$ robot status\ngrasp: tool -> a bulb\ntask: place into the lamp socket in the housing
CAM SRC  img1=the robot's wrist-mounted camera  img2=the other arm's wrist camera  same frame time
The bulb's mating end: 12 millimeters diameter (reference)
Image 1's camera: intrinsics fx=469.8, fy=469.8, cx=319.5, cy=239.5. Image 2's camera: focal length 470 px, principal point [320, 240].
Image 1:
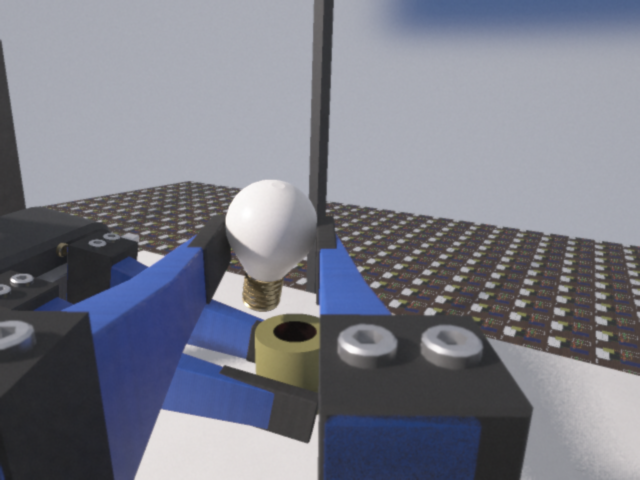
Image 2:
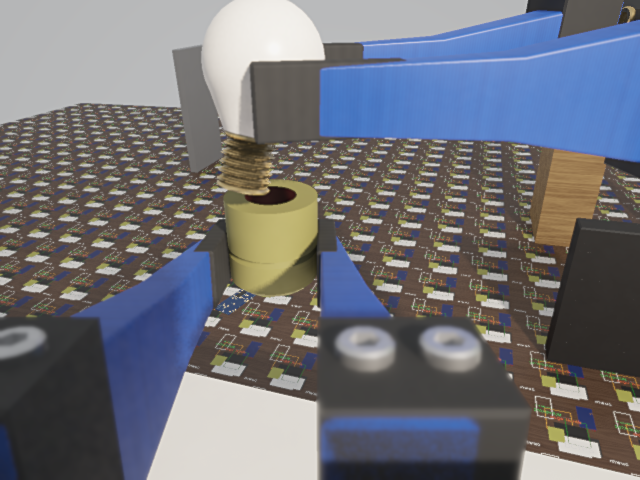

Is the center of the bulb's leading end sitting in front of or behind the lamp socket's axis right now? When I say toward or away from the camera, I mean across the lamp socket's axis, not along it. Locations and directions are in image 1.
Behind
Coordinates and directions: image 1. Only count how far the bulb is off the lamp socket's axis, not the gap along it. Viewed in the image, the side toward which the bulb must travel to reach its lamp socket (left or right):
Right
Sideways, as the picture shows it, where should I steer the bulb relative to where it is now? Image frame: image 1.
Further right
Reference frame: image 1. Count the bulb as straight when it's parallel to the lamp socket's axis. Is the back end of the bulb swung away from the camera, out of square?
No
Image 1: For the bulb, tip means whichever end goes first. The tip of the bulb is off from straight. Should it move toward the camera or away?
toward
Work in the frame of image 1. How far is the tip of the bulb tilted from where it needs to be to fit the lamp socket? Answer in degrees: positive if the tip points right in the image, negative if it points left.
-8°
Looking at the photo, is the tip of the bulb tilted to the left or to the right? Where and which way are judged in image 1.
To the left.
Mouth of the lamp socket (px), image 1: [295, 331]
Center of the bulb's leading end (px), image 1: [260, 300]
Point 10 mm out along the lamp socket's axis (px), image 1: [295, 300]
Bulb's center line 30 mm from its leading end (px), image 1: [273, 216]
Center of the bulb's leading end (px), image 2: [242, 188]
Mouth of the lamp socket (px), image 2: [270, 195]
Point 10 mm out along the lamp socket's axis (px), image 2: [268, 156]
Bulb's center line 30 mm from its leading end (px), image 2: [266, 47]
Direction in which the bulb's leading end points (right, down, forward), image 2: [-0.21, 0.94, 0.26]
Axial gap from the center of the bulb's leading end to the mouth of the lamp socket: 6.5 mm
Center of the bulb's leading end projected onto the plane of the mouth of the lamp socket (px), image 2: [244, 214]
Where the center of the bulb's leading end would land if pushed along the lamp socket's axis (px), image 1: [261, 319]
